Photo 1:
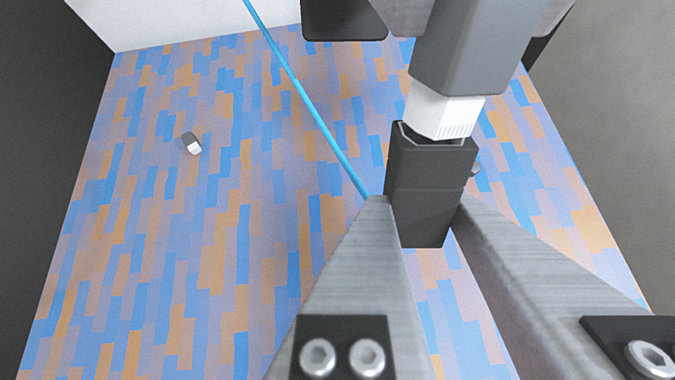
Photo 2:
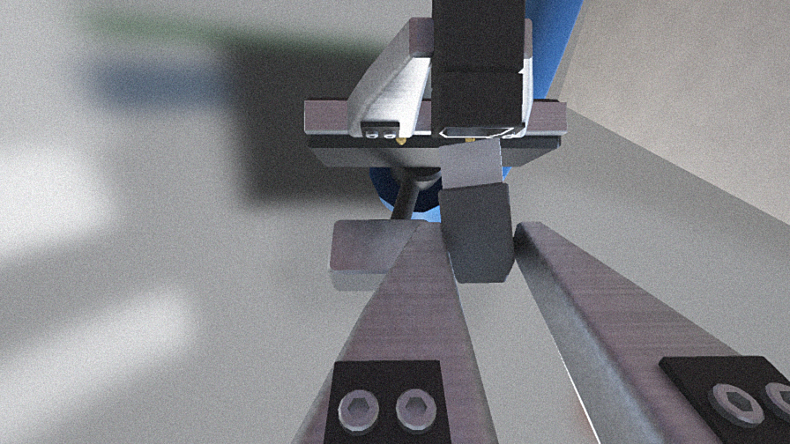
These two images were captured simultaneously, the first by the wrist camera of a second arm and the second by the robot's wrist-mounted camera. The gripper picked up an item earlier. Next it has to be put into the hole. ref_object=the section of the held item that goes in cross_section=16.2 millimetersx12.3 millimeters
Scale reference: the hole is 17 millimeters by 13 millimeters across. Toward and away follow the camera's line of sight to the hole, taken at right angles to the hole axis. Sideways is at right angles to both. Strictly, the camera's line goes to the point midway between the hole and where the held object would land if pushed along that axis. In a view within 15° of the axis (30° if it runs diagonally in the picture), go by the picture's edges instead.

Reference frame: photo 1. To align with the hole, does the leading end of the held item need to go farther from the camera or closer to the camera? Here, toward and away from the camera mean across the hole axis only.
farther
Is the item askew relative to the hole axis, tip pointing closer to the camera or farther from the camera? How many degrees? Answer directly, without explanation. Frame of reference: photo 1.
4° closer
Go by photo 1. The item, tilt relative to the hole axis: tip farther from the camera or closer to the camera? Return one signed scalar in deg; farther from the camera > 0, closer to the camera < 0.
-4
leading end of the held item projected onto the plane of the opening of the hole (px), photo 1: (435, 137)
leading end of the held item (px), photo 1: (437, 128)
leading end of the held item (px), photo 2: (470, 144)
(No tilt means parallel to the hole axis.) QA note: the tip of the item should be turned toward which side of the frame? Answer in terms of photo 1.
Right
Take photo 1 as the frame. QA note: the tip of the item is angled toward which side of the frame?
Left
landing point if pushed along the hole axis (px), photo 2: (470, 134)
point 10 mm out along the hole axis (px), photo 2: (471, 168)
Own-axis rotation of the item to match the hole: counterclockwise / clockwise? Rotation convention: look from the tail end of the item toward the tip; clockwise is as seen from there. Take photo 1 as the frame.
clockwise
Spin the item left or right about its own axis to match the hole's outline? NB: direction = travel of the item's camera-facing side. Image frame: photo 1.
left
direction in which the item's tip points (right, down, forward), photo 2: [-0.11, -0.99, -0.06]
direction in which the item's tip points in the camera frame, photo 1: [-0.10, 0.77, 0.63]
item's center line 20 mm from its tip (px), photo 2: (476, 213)
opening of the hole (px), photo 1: (432, 133)
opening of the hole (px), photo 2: (472, 132)
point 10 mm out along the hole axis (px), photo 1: (440, 99)
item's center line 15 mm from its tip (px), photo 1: (457, 72)
